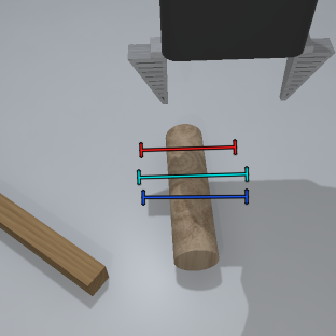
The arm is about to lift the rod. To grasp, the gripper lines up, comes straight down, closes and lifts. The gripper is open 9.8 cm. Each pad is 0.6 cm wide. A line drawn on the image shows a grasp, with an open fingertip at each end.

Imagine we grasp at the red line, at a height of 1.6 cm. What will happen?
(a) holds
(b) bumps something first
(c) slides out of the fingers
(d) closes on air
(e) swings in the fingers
a
